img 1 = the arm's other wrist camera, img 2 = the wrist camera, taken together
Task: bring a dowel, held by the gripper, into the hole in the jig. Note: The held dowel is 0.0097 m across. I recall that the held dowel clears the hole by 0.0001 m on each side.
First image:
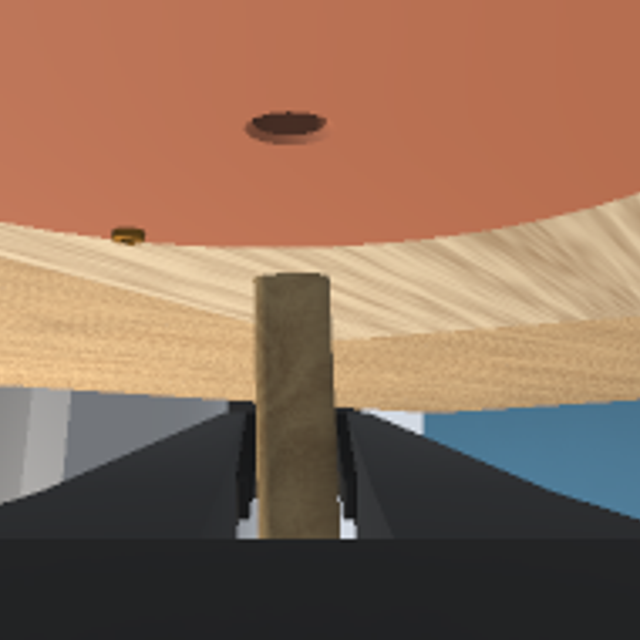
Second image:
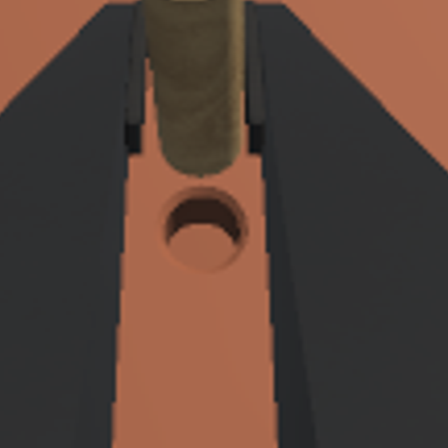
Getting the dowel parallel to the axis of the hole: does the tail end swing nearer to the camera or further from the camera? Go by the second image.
nearer
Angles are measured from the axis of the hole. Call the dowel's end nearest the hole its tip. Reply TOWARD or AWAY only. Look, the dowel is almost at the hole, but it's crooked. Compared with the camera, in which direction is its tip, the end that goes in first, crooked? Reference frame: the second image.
TOWARD
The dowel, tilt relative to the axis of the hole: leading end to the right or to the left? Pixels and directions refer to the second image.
right
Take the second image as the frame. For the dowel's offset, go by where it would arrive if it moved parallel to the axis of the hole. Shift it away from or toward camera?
Toward
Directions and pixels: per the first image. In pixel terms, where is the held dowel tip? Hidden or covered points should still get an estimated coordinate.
[291, 278]
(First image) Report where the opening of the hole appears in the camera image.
[289, 129]
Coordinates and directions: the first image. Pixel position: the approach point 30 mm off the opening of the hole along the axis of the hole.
[289, 364]
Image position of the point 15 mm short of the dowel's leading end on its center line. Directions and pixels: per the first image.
[295, 402]
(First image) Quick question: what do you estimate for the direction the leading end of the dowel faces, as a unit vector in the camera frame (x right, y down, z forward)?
[-0.03, -0.95, 0.32]
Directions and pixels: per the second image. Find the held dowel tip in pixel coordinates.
[200, 140]
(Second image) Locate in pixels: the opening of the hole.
[201, 229]
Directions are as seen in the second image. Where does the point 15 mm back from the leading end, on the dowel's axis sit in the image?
[196, 67]
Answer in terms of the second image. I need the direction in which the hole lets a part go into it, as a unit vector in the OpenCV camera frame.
[0.00, 0.57, 0.82]
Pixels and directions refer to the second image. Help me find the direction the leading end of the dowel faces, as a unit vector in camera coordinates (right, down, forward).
[0.03, 0.62, 0.78]
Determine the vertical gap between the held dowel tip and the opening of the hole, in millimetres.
19.0
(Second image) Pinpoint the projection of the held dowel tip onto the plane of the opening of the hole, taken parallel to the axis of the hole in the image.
[199, 204]
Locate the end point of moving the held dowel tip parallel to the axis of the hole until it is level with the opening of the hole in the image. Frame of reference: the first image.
[291, 138]
